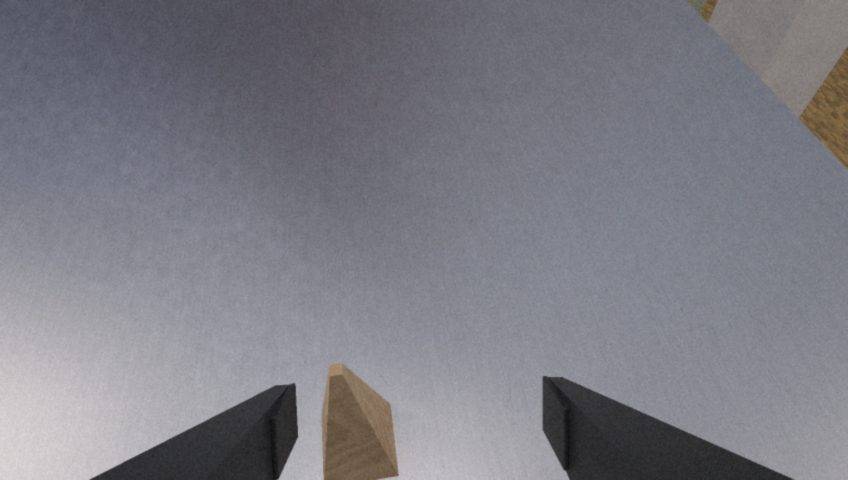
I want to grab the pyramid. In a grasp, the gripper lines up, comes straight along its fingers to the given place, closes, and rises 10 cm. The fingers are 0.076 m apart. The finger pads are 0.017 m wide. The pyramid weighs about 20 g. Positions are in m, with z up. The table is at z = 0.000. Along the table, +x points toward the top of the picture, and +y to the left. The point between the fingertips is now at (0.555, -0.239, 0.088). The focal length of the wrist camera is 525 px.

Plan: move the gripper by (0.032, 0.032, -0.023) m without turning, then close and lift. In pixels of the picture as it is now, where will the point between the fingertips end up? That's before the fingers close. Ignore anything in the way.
(338, 347)

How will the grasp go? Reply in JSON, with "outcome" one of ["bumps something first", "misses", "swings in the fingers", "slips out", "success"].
{"outcome": "success"}
